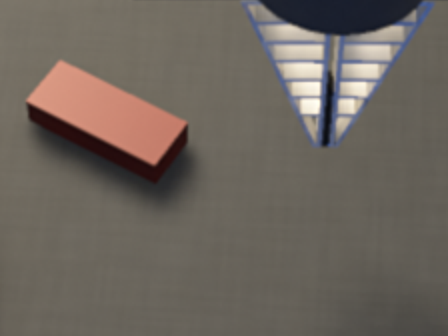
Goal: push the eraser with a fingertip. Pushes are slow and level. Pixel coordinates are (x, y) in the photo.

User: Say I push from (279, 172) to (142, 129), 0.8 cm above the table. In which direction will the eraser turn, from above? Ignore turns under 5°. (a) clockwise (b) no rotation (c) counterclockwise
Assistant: b
